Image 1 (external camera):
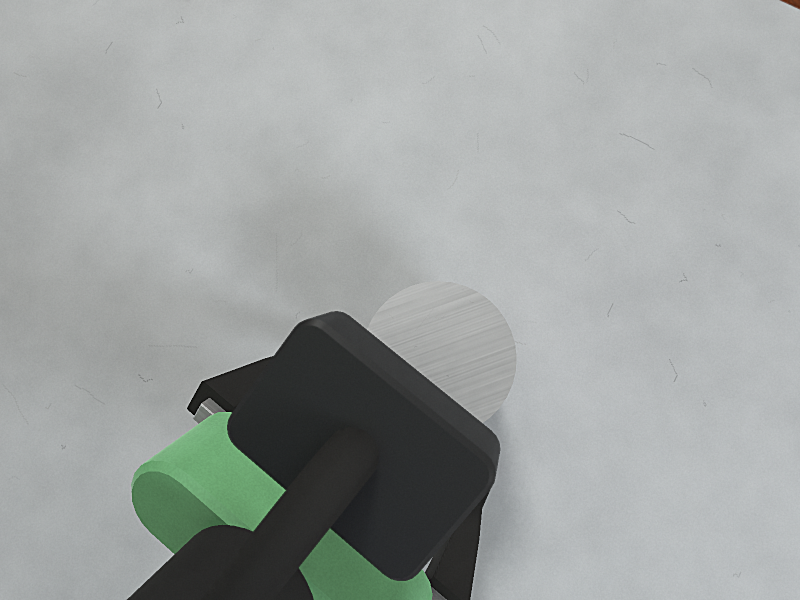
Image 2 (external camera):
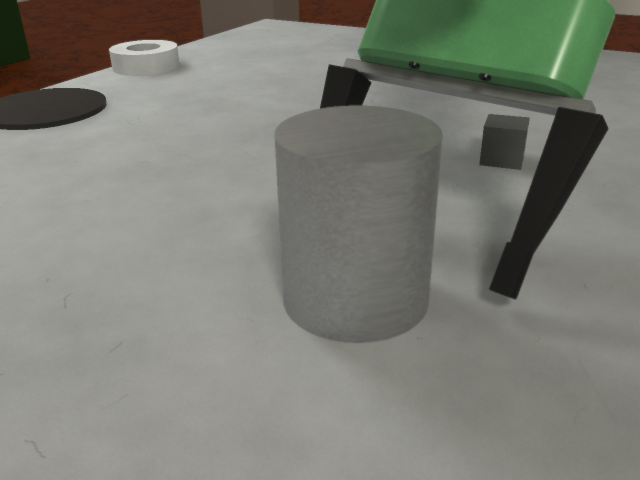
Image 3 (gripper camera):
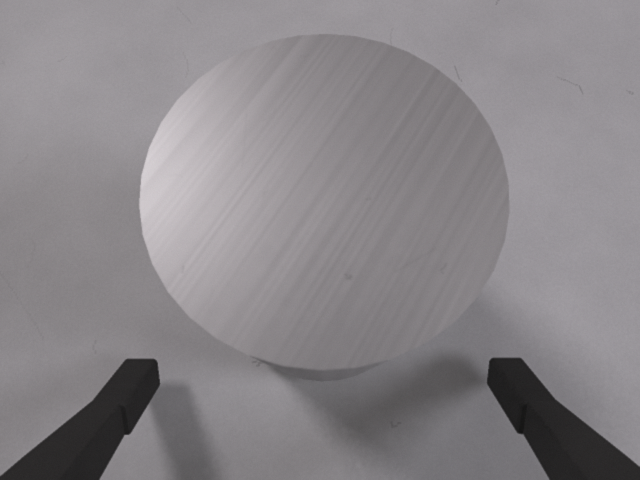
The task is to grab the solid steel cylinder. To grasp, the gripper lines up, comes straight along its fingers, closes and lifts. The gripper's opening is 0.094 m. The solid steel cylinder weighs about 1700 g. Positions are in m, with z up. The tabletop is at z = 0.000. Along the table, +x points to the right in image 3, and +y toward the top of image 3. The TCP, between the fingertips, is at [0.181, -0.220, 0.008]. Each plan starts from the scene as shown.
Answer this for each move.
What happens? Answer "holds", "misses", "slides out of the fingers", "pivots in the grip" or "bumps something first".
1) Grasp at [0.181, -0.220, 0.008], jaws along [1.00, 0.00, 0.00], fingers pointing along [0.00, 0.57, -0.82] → slides out of the fingers
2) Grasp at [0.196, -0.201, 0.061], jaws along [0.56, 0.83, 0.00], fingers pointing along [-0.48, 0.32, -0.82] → slides out of the fingers
